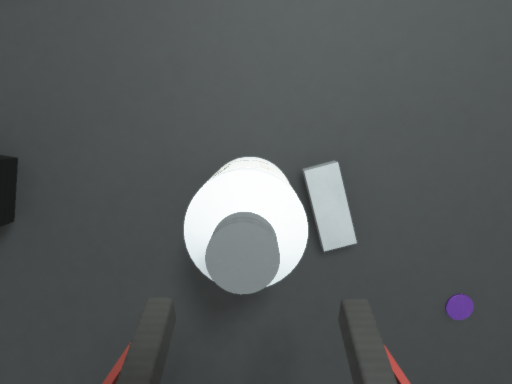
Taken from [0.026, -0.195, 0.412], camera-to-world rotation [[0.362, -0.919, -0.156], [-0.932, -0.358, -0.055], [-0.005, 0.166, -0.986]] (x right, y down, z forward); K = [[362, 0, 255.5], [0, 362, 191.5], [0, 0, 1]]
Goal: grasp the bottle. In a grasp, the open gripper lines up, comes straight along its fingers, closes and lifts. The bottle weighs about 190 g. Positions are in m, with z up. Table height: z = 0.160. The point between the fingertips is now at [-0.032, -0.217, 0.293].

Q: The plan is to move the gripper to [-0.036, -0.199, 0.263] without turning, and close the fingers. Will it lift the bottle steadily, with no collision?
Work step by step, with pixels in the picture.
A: Open fingertips: [147, 271] and [281, 272]
Their height above the table: 0.103 m
Way in: clear.
The fingers overlap it by 0.013 m from their tips.
They meet a corner or a slope.
That's too steep for friction to hold.
Answer: No

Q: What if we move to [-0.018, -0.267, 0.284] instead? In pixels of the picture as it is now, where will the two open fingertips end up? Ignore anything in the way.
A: [318, 310] and [471, 311]

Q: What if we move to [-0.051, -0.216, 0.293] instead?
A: [154, 354] and [315, 355]

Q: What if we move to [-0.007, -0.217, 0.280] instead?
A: [203, 237] and [357, 237]

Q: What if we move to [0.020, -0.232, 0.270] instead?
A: [267, 182] and [413, 182]
